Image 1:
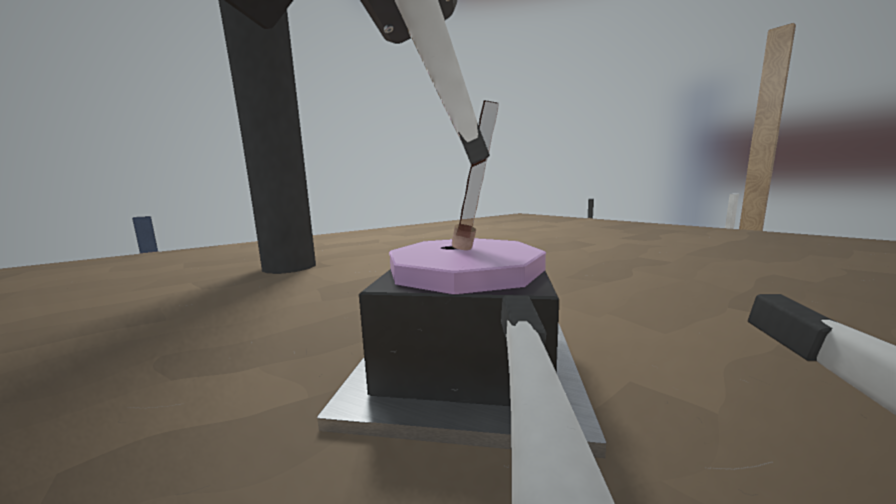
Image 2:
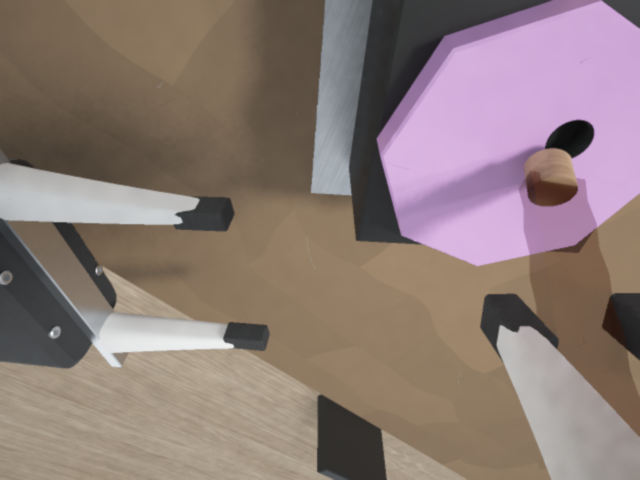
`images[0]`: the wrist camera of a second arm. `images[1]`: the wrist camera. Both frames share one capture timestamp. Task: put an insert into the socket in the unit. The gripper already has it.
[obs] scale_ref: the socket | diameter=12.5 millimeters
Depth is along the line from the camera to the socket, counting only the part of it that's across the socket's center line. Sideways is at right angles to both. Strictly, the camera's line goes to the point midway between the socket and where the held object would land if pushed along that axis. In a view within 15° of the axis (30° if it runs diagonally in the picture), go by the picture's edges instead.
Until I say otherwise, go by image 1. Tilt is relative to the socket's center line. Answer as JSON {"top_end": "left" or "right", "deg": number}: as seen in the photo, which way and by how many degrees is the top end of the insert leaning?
{"top_end": "right", "deg": 12}

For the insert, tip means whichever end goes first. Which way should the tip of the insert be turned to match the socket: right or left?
Right

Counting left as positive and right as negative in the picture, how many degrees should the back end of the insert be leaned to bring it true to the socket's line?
12°

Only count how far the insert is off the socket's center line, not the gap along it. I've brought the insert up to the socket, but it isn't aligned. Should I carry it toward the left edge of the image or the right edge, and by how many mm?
The left edge, 6.0 mm

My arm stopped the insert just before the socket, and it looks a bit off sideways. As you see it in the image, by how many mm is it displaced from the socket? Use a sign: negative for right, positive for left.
-6.0 mm

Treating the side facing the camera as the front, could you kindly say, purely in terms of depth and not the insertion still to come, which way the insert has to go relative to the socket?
Toward the back

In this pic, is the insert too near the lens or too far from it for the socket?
Too near

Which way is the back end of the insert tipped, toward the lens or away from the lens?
Toward the lens
